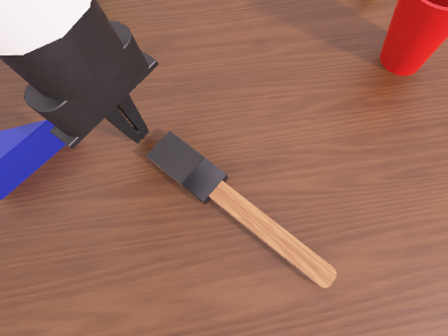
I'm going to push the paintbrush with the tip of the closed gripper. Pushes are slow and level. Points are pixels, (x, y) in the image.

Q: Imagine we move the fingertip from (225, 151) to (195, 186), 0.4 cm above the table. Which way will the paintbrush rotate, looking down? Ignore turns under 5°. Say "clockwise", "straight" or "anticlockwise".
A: anticlockwise
